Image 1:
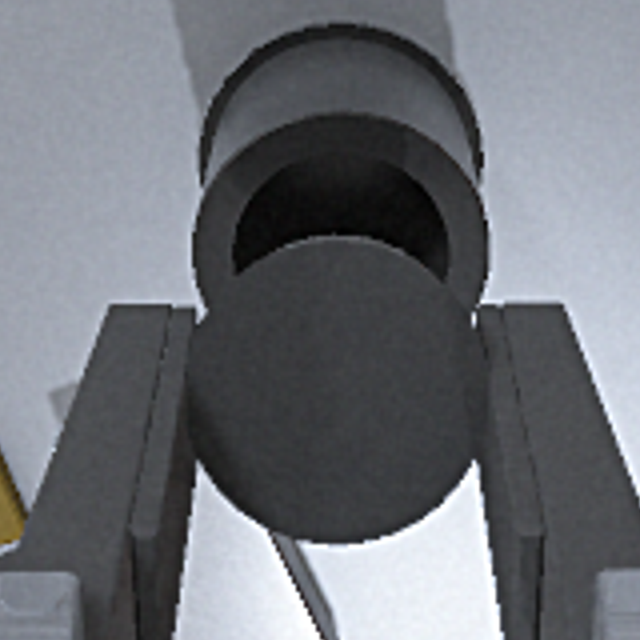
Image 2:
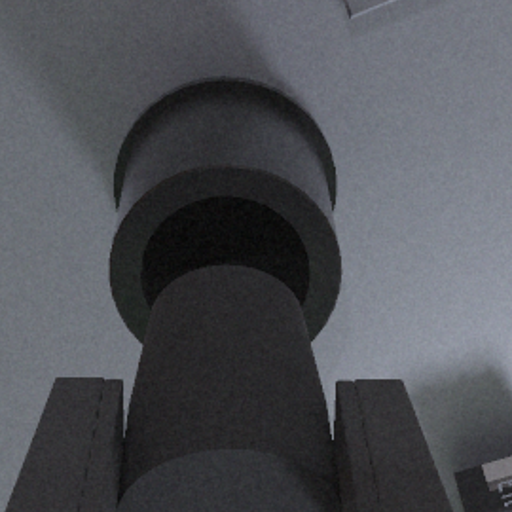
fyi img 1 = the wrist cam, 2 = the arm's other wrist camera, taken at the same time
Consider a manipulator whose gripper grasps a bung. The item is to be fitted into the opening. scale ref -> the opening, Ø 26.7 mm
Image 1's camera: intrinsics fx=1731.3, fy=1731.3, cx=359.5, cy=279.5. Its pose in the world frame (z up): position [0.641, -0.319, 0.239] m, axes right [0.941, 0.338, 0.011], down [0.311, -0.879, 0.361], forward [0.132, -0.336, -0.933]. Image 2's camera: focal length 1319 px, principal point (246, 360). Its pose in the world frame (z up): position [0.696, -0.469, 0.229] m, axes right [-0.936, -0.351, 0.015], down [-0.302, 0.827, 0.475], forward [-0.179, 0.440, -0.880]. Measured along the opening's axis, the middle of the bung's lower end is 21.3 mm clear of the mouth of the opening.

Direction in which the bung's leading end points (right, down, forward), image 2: [-0.02, -0.70, 0.72]
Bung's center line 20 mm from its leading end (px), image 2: (228, 426)
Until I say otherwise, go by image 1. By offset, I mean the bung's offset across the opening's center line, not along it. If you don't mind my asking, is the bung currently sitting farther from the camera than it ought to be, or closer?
farther
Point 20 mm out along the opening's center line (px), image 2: (225, 334)
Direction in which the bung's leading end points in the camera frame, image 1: [0.00, -0.09, 1.00]
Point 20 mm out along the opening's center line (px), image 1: (341, 318)
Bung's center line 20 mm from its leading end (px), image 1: (338, 367)
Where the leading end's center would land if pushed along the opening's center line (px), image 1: (340, 273)
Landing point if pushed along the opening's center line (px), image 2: (226, 262)
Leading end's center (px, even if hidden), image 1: (340, 341)
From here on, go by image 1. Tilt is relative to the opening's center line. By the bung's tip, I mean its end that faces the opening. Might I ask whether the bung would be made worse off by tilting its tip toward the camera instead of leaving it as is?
No
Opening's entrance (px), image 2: (225, 275)
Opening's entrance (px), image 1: (341, 256)
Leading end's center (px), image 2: (226, 323)
